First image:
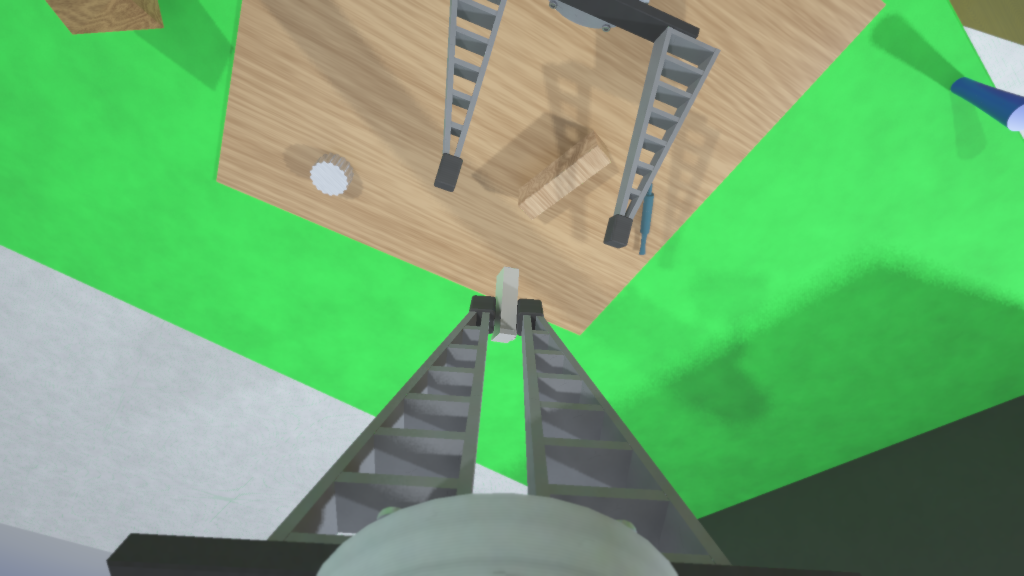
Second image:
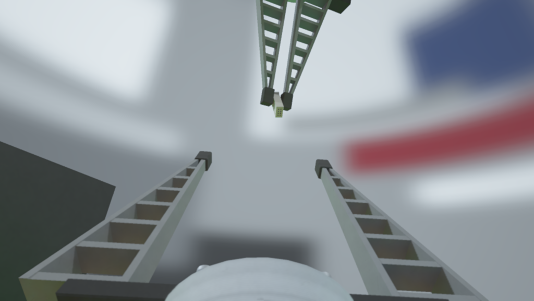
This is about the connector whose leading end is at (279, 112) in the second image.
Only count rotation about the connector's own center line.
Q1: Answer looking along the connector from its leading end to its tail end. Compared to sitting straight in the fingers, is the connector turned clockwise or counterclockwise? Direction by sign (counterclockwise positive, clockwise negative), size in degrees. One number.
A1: 15
